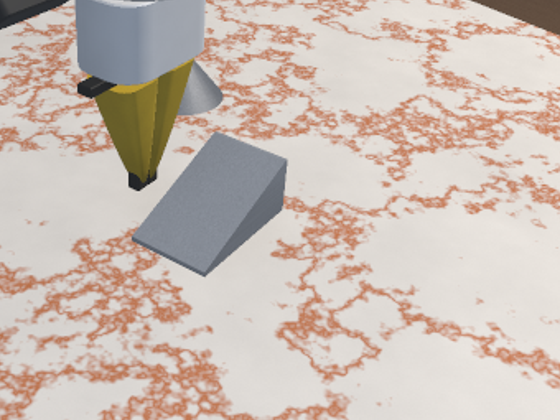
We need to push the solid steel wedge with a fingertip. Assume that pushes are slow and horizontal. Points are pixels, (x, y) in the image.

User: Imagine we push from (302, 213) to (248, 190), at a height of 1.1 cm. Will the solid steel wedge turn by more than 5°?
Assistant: Yes
